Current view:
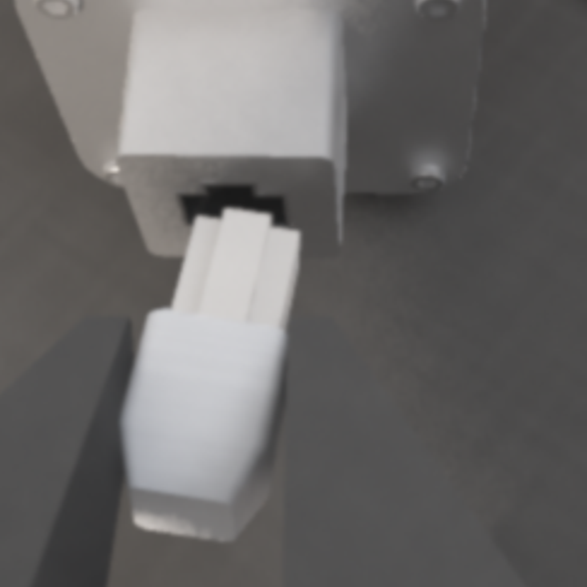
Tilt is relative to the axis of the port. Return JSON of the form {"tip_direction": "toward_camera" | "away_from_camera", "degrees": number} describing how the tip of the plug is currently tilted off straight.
{"tip_direction": "away_from_camera", "degrees": 7}
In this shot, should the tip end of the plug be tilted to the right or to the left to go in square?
It should be tilted to the left.
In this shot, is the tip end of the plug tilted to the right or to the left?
It's tilted to the right.
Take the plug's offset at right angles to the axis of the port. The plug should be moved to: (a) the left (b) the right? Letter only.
a
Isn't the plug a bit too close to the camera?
Yes
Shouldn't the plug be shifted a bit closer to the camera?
No
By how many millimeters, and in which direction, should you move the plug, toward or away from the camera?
2.5 mm away from the camera
